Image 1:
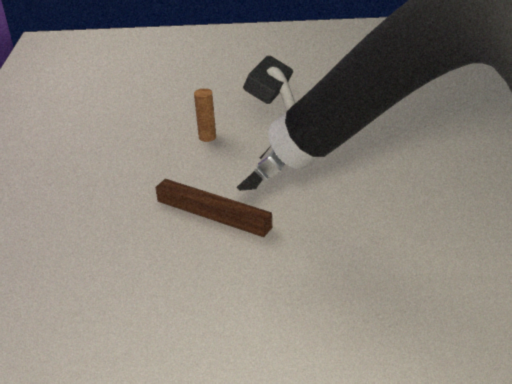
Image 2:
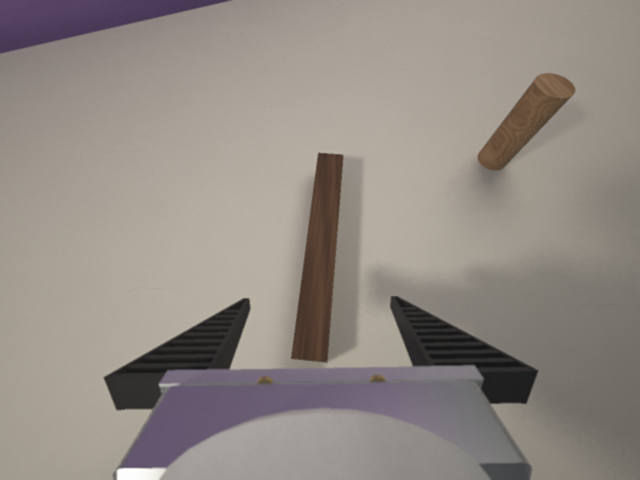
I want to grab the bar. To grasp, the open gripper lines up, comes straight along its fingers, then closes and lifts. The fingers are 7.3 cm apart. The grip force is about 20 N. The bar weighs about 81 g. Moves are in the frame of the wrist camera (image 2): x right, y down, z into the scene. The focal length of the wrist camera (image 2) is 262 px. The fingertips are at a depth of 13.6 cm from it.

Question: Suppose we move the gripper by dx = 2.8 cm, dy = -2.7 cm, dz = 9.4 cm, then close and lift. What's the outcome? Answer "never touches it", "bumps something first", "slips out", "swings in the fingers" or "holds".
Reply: bumps something first

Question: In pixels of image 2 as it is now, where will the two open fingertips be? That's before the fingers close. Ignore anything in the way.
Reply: (310, 247) and (393, 245)

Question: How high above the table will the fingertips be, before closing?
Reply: 1.7 cm

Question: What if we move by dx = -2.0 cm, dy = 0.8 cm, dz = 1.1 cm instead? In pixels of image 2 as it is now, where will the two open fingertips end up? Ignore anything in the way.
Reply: (218, 313) and (348, 311)

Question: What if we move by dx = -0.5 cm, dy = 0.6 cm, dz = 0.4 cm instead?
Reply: (243, 312) and (378, 310)
